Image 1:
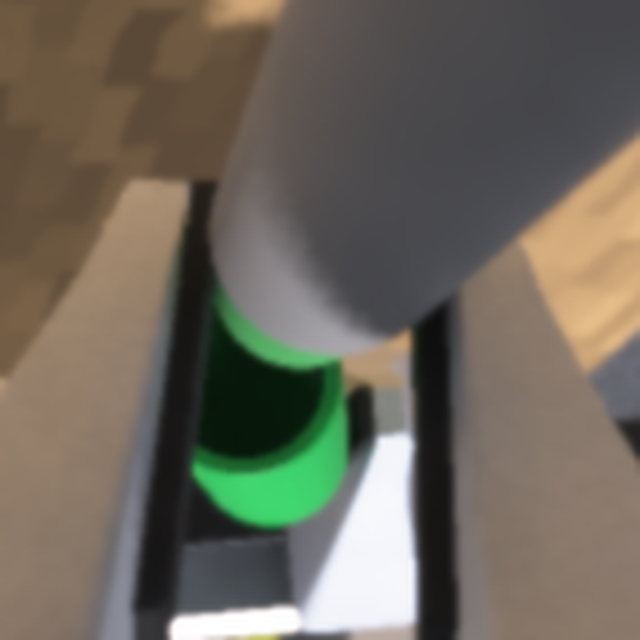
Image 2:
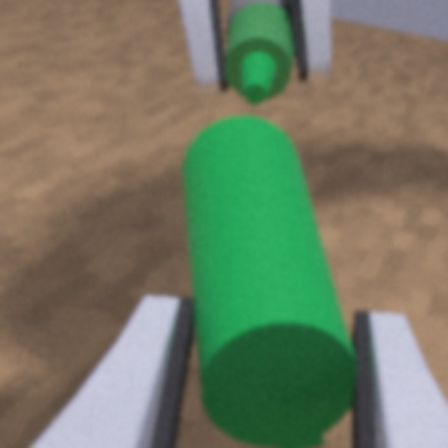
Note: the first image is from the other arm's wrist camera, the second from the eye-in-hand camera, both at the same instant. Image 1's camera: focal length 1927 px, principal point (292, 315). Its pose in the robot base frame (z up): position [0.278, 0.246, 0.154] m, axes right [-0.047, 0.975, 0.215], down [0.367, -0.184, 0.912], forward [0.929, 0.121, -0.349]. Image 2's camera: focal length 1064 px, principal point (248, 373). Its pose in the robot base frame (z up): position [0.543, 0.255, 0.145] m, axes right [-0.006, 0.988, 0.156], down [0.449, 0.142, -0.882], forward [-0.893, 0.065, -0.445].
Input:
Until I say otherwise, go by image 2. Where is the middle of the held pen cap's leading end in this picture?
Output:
(240, 169)

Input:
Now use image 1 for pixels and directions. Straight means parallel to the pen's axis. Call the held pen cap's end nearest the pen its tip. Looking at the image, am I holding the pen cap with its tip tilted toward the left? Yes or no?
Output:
Yes

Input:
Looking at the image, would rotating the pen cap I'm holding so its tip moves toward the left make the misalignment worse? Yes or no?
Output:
Yes

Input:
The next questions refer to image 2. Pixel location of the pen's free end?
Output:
(255, 94)

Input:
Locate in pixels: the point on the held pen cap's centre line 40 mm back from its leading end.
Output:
(274, 358)

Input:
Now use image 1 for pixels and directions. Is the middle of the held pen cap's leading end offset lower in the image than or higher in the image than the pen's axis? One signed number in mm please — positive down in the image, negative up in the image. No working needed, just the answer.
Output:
1.7

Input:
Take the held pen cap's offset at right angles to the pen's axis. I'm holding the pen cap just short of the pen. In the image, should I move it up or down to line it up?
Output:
up

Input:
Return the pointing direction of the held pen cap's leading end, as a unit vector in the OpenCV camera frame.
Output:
[-0.04, -0.18, -0.98]

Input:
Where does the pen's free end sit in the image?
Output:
(284, 302)

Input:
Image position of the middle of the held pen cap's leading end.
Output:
(243, 378)

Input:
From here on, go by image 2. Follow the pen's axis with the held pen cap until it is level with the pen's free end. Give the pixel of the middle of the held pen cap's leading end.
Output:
(252, 83)

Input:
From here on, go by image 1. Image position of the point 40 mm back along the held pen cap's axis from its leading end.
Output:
(269, 443)

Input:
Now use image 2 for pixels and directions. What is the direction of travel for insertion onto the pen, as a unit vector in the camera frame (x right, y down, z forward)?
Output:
[0.06, -0.64, 0.77]

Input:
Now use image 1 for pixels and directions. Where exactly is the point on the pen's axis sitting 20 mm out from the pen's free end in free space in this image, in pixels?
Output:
(254, 346)

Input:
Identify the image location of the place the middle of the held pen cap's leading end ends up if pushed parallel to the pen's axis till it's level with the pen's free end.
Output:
(279, 329)

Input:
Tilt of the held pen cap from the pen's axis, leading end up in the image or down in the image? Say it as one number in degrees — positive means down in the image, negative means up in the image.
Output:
-2

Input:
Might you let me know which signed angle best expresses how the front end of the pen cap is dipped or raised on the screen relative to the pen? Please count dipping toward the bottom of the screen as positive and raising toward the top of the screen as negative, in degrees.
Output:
-2°

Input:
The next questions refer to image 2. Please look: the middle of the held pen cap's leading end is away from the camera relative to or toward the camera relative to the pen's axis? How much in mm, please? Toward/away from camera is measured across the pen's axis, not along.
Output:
Toward, 1.6 mm
